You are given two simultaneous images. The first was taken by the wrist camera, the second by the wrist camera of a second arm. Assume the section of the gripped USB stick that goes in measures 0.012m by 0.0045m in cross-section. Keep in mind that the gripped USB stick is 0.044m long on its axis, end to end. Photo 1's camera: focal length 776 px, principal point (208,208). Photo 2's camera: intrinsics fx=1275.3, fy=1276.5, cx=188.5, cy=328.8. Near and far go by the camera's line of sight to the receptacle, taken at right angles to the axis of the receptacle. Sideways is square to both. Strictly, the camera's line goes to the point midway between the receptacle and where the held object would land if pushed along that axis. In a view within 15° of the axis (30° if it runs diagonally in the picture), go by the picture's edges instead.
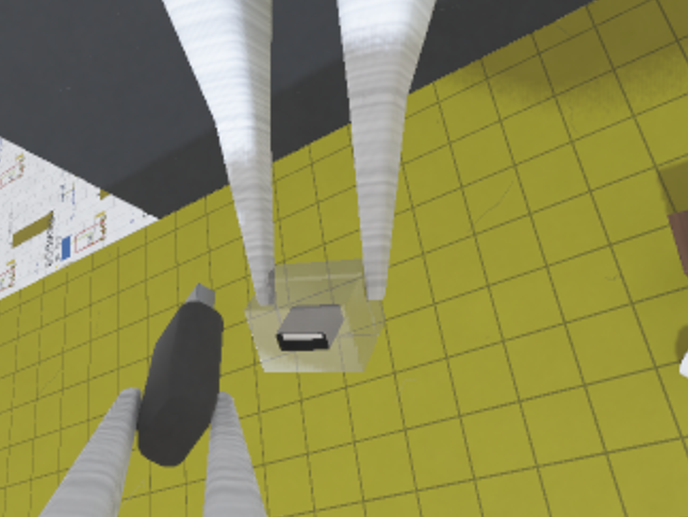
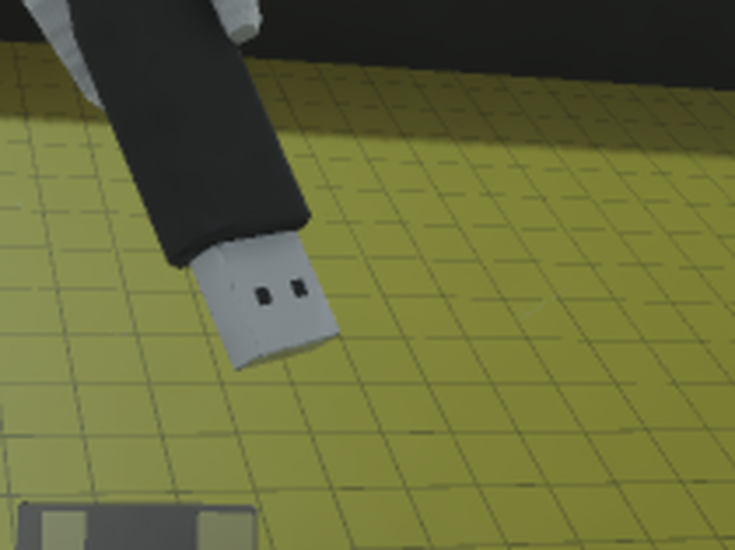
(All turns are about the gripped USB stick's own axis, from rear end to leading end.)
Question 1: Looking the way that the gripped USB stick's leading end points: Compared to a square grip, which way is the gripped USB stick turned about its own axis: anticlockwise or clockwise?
Clockwise
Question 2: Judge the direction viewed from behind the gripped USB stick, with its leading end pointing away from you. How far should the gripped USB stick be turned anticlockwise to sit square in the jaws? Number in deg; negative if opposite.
30
